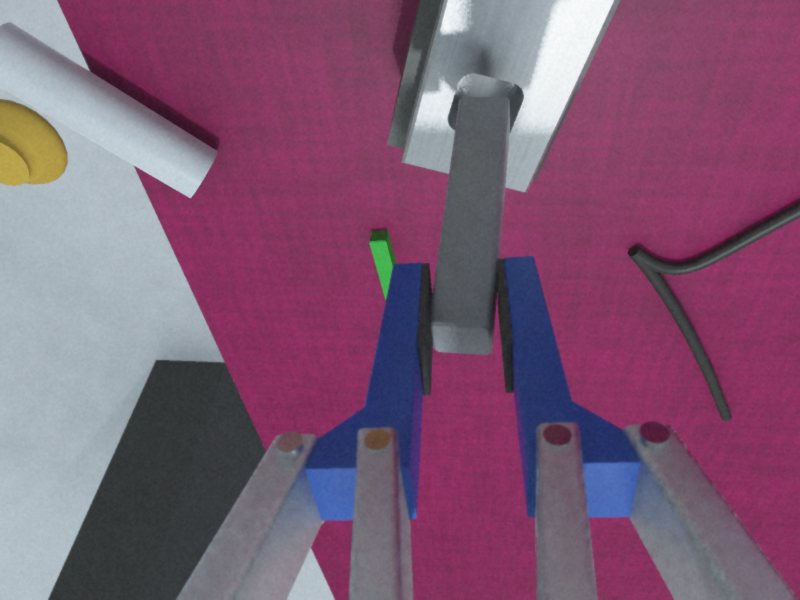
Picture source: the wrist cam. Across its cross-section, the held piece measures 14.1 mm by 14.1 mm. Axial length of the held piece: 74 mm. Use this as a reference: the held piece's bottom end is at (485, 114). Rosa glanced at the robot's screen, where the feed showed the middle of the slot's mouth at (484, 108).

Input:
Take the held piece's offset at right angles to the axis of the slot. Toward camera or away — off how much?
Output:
5.9 mm toward the camera.
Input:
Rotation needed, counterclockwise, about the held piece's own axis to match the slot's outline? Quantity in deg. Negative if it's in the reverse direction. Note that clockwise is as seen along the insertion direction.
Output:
-20
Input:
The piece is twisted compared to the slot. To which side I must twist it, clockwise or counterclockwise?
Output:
Clockwise
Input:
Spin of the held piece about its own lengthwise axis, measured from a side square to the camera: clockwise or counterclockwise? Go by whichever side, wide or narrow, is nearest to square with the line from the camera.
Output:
counterclockwise
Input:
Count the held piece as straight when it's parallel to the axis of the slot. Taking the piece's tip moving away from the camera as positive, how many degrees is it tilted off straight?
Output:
-11°
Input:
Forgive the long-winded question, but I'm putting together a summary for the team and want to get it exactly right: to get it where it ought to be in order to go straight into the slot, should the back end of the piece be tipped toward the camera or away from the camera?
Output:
Toward
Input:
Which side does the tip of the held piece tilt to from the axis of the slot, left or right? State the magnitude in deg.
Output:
3 degrees right
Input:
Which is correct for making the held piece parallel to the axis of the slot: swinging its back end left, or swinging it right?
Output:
right
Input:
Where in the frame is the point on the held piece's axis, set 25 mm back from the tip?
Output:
(478, 180)
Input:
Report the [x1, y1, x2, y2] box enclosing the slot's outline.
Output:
[443, 69, 528, 144]
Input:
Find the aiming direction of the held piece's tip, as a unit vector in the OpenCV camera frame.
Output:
[0.14, -0.85, 0.51]
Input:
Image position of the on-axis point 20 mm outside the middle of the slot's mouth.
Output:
(483, 146)
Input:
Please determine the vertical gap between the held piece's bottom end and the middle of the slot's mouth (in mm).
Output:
13.2
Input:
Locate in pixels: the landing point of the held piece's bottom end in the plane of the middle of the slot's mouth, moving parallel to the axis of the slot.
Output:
(485, 90)
